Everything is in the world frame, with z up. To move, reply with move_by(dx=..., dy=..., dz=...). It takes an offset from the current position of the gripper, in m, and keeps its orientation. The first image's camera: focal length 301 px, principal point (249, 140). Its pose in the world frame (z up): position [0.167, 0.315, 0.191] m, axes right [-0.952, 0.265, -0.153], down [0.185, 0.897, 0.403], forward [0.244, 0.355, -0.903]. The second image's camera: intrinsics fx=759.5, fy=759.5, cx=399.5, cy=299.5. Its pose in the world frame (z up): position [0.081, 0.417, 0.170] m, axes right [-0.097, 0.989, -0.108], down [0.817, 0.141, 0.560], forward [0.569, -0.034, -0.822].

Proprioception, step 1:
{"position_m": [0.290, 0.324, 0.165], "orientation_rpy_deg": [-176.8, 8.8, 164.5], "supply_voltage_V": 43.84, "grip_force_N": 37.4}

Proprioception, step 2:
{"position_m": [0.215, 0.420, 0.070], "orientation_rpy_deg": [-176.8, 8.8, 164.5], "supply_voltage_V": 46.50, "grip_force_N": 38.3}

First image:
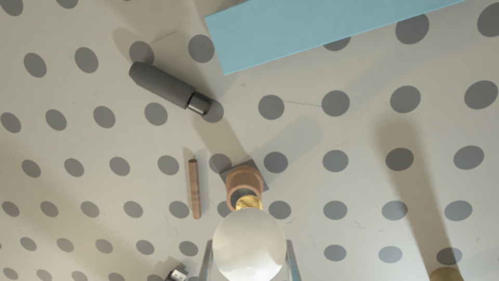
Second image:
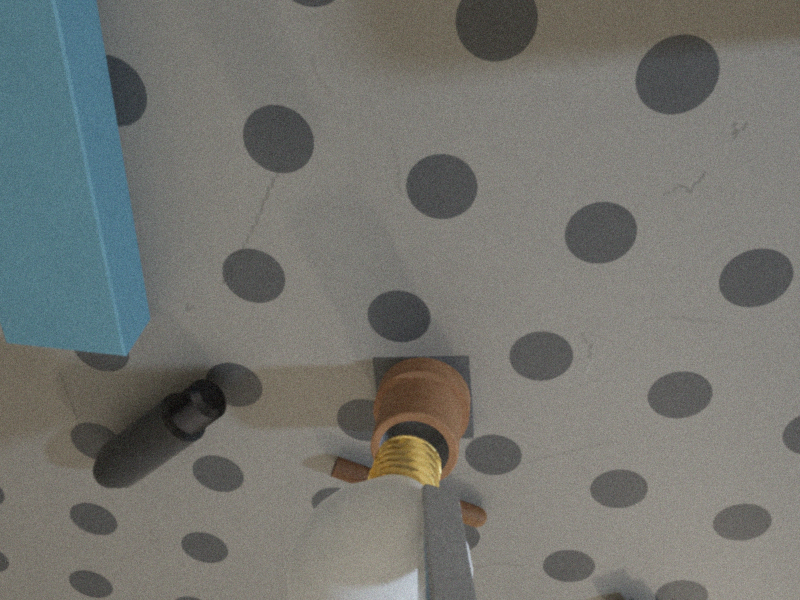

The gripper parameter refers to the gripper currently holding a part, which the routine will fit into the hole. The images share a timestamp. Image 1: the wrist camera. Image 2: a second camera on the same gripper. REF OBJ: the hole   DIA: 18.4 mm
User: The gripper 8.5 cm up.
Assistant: move_by(dx=0.000, dy=0.000, dz=0.085)
